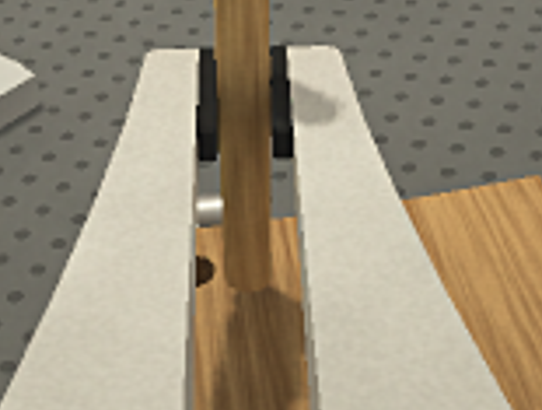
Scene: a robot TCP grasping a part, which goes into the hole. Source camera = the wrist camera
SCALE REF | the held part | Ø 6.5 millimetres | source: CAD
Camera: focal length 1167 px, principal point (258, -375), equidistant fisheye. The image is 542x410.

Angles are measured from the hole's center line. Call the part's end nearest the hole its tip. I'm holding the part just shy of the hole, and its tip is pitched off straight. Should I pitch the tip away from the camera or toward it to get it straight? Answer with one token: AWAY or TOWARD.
TOWARD
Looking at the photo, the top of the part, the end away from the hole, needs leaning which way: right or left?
left
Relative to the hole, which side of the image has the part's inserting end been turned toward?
Left
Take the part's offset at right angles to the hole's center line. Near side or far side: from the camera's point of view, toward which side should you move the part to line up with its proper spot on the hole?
Far side
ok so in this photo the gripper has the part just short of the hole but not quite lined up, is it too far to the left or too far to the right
too far to the right
